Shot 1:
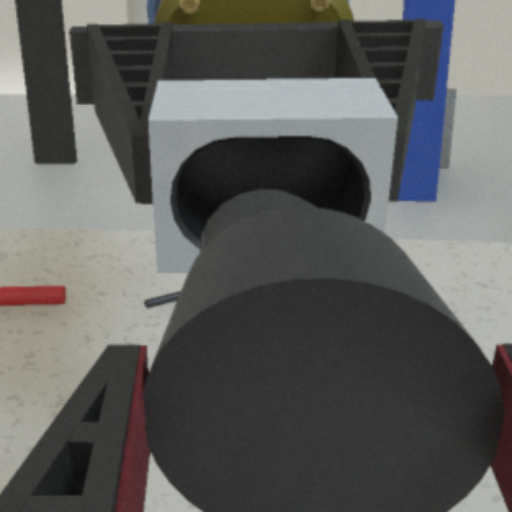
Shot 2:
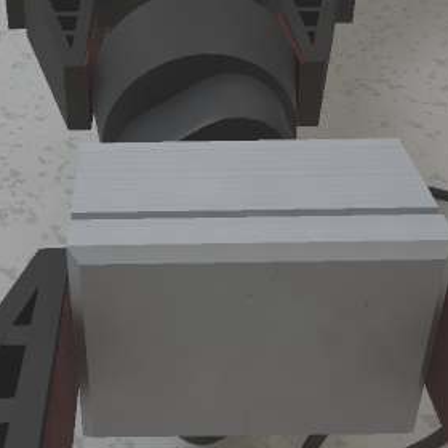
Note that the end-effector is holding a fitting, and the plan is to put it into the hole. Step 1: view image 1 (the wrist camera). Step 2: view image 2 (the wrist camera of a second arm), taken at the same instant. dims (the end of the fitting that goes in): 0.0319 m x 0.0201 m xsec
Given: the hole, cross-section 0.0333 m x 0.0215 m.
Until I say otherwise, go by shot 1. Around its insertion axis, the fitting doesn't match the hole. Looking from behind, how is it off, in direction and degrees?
Clockwise by 31°

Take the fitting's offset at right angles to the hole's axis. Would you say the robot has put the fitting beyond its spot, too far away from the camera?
Yes

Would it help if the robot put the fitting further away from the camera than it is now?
No

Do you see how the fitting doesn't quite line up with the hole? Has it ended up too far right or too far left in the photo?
It's ended up too far right.

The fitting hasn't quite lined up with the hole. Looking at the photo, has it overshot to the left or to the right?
It has overshot to the right.

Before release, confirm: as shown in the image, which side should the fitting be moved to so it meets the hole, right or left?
Left

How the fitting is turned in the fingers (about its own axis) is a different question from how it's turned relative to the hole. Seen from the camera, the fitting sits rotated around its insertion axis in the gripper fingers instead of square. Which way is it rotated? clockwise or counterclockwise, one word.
clockwise
